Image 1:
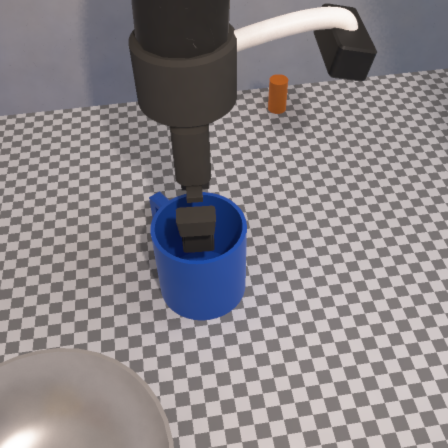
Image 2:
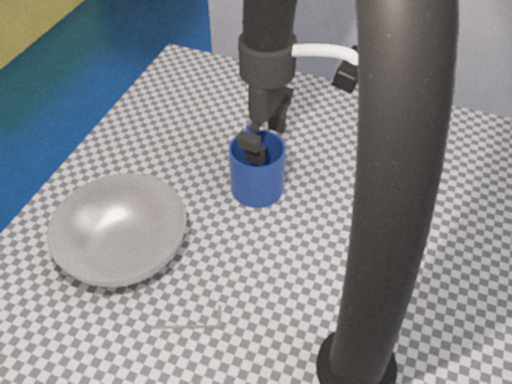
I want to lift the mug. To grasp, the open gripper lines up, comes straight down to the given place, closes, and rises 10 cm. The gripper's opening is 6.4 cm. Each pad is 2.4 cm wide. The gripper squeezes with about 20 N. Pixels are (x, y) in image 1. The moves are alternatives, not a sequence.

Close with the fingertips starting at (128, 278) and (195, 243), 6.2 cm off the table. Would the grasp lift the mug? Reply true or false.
true

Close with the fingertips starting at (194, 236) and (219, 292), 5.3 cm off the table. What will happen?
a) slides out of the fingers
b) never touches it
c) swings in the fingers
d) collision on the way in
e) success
e

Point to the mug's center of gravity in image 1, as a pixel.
(197, 257)

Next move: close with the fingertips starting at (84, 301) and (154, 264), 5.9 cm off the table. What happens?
A finger hits the mug on the way in.

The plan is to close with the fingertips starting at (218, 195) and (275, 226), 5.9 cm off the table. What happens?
The fingers miss it, and close on air.

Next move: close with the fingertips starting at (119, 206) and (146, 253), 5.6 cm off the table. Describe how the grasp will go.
A finger hits the mug on the way in.
